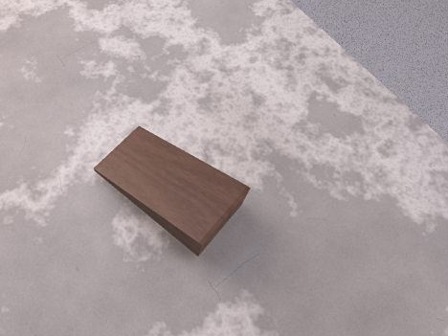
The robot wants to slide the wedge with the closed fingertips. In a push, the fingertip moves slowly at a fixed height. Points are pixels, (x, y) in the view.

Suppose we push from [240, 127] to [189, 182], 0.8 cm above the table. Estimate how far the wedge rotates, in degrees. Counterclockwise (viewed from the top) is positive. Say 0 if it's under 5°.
0
